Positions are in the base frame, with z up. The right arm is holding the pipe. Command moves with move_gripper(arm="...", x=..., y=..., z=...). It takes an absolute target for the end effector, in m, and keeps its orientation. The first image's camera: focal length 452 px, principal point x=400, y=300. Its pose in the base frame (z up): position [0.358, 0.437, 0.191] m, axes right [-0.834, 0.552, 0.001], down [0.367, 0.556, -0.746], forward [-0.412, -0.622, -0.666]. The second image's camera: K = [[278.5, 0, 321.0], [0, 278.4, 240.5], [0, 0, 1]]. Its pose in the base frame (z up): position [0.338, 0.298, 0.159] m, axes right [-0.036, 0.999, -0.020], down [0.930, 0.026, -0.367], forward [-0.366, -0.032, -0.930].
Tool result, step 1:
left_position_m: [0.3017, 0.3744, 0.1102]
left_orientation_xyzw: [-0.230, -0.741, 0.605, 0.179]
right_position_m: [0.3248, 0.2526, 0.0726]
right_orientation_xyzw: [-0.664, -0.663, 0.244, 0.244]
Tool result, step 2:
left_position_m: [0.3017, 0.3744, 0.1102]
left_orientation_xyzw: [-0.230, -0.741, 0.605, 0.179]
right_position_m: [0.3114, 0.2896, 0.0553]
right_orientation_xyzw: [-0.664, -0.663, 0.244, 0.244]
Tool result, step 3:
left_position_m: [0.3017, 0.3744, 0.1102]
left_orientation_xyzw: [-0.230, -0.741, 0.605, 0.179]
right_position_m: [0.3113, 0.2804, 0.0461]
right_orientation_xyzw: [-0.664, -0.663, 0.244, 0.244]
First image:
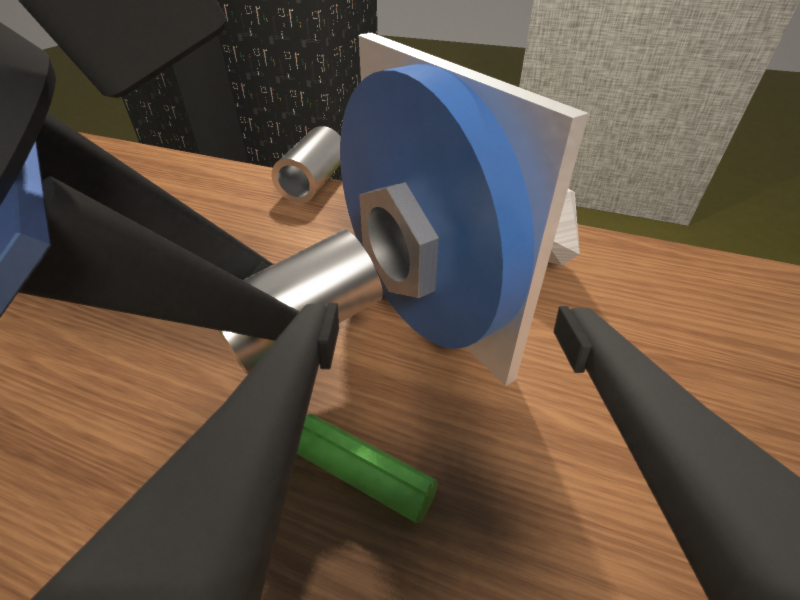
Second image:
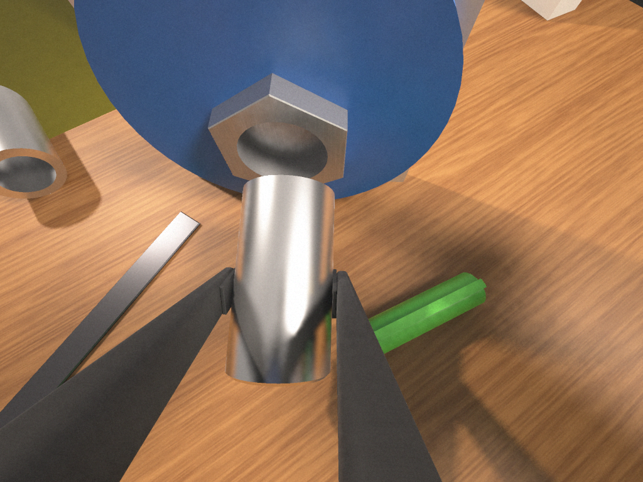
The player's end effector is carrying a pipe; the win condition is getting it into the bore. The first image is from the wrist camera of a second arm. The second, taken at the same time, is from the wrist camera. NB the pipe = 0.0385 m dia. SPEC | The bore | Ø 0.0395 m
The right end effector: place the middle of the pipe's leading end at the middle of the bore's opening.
move_gripper(arm="right", x=0.2933, y=0.2764, z=0.0488)
